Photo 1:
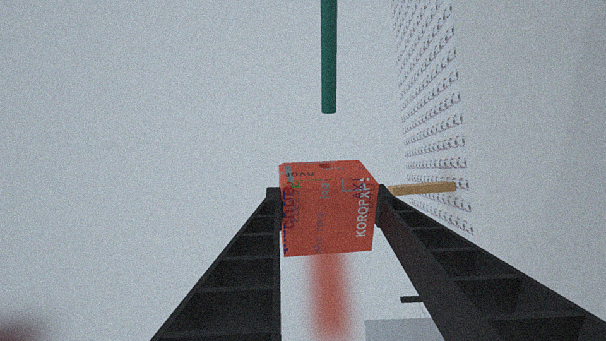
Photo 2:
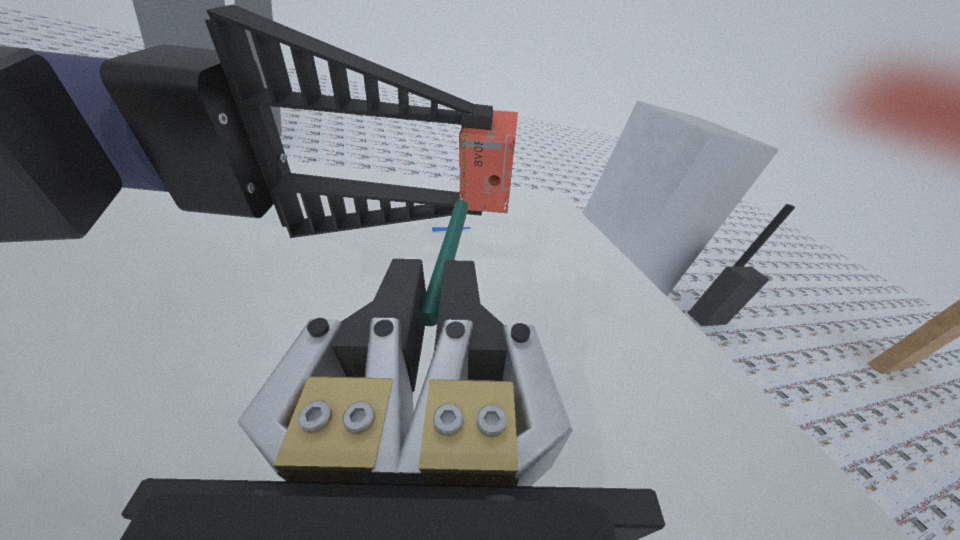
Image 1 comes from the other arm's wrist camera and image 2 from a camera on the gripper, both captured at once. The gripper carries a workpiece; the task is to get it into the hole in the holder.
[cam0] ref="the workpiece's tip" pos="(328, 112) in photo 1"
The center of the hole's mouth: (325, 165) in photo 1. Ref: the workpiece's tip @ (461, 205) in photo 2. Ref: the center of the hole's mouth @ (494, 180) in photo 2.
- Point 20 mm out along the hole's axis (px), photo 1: (326, 123)
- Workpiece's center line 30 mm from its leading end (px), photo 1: (328, 28)
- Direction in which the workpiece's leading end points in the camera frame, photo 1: [0.03, 0.92, 0.39]
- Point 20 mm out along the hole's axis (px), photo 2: (490, 202)
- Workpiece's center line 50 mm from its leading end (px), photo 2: (437, 286)
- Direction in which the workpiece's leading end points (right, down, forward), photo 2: [0.11, -0.65, 0.75]
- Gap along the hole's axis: 27.4 mm
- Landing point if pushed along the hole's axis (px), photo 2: (470, 175)
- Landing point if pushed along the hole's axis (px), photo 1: (326, 176)
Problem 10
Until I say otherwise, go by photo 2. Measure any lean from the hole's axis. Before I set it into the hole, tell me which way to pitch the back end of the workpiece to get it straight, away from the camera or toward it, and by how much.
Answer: Away from the camera by 2°
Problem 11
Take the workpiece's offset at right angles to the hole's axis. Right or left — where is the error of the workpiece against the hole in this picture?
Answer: Left
